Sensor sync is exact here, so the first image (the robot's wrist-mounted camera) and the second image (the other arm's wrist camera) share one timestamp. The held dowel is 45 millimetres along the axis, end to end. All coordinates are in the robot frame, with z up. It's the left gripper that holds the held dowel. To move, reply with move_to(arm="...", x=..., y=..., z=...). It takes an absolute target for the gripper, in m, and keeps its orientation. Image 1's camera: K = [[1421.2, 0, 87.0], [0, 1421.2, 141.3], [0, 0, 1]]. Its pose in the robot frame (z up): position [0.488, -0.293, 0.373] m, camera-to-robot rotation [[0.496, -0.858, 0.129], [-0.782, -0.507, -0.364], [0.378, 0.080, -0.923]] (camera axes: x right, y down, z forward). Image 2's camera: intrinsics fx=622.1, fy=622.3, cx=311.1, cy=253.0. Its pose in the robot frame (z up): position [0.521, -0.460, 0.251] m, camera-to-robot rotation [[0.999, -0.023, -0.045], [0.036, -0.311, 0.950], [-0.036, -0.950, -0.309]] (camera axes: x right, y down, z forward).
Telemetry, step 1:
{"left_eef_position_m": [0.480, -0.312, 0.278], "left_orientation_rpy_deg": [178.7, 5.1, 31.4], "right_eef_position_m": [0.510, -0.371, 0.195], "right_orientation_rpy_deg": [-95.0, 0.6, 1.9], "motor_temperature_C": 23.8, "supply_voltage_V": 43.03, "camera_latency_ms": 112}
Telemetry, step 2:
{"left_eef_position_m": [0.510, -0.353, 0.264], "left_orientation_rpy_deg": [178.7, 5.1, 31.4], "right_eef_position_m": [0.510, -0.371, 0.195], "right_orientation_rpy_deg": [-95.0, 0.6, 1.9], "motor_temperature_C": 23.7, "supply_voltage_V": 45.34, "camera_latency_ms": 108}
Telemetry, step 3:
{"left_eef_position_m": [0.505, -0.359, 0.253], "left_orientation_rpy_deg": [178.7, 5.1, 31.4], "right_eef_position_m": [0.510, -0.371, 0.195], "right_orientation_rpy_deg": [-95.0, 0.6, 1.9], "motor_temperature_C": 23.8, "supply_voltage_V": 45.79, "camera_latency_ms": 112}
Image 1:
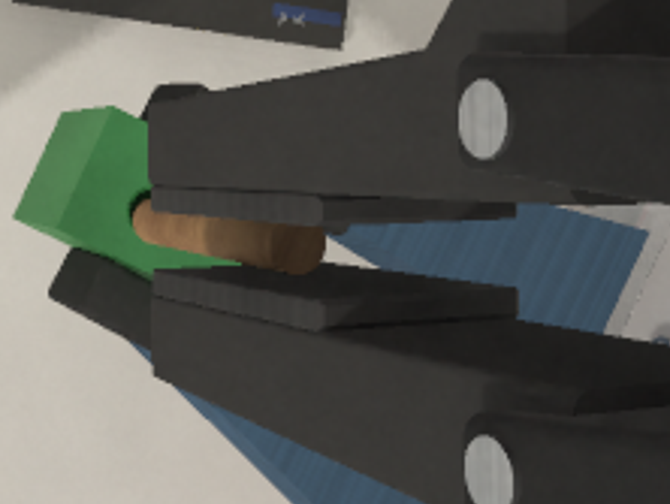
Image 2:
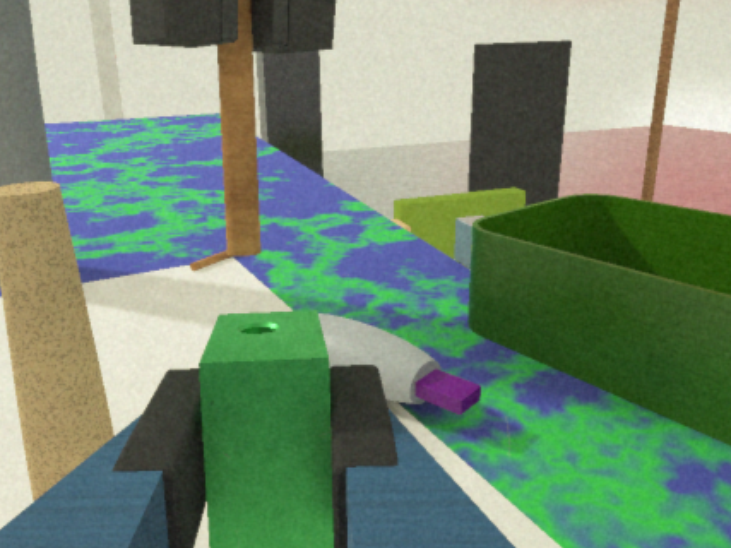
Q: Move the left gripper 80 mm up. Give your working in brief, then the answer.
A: Now at [0.505, -0.359, 0.253]
Move by [0.000, 0.000, 0.080]
x: 0.505 + 0.000 = 0.505
y: -0.359 + 0.000 = -0.359
z: 0.253 + 0.080 = 0.333
Final answer: move_to(arm="left", x=0.505, y=-0.359, z=0.333)
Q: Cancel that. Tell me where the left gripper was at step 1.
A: [0.480, -0.312, 0.278]
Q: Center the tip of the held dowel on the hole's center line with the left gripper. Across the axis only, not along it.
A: move_to(arm="left", x=0.507, y=-0.361, z=0.253)
